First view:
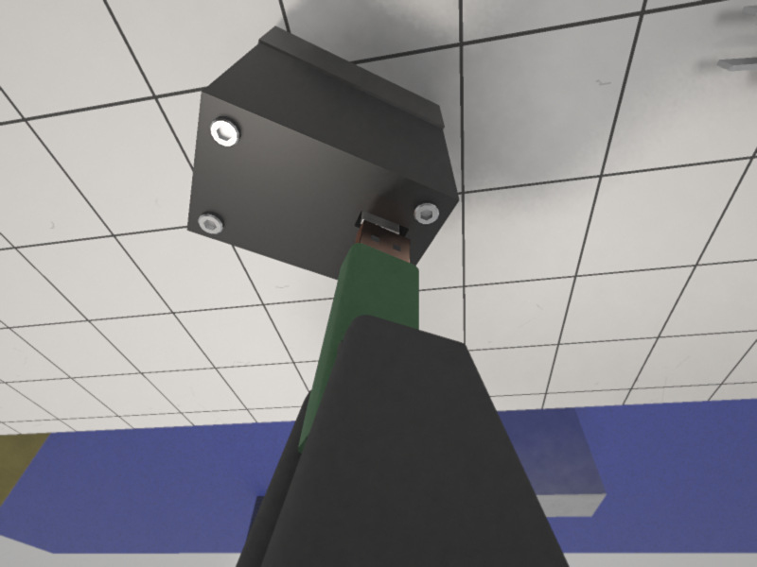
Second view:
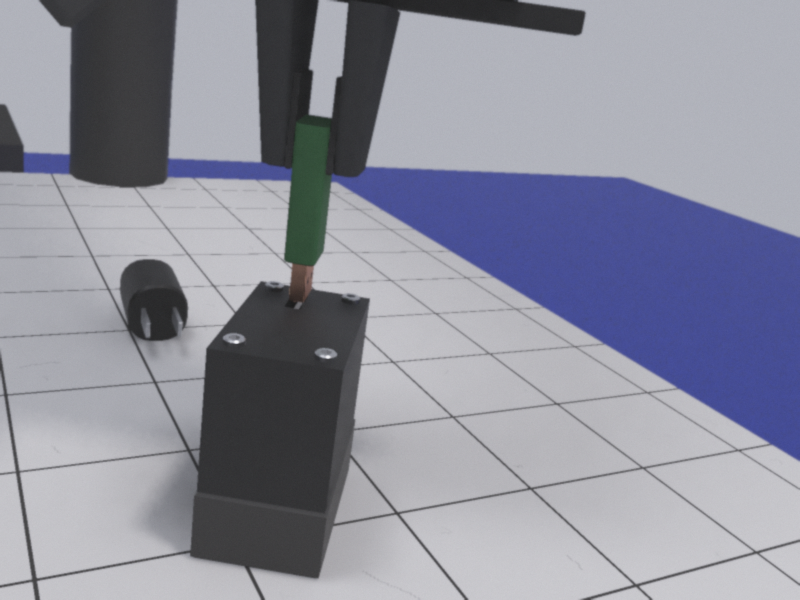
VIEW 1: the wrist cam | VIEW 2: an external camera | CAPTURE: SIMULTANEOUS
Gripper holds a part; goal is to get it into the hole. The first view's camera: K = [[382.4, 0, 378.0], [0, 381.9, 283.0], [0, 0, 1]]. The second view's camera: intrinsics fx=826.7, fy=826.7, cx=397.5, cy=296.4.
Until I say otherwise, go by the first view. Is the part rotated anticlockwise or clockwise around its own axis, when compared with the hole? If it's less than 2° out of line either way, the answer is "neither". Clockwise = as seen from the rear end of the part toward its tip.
neither
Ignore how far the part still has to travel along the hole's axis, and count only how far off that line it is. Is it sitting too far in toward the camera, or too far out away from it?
Too far out away from it
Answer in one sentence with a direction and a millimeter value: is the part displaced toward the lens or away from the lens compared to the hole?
It is displaced 1.1 mm away from the lens.
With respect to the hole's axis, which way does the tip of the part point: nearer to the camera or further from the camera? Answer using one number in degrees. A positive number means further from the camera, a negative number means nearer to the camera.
0.9
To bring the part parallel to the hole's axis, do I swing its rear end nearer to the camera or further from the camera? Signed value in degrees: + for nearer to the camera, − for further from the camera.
-0.9
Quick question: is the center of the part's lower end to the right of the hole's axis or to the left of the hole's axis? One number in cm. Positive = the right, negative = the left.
0.06
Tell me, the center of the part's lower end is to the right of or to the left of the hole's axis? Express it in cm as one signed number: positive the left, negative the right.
-0.06
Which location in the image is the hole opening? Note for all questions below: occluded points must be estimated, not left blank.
(381,227)
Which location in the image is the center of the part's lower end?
(383,236)
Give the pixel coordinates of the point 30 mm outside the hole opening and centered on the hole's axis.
(377,322)
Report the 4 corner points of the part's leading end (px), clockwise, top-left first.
(364,218), (410,238), (402,252), (356,233)
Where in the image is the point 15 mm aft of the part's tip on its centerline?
(378,277)
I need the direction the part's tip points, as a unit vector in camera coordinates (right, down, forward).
[0.08, -0.67, 0.74]
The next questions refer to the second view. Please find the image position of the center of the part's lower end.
(300,294)
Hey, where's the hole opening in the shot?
(296,301)
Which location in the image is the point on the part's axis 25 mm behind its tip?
(308,214)
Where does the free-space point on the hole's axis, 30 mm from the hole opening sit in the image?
(306,202)
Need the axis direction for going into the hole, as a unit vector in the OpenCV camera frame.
[-0.14, 0.94, 0.33]
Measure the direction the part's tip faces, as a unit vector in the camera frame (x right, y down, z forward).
[-0.13, 0.92, 0.37]
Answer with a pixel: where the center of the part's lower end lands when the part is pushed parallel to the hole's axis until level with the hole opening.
(299,300)
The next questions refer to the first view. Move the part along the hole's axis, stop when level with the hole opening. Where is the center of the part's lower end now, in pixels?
(383,231)
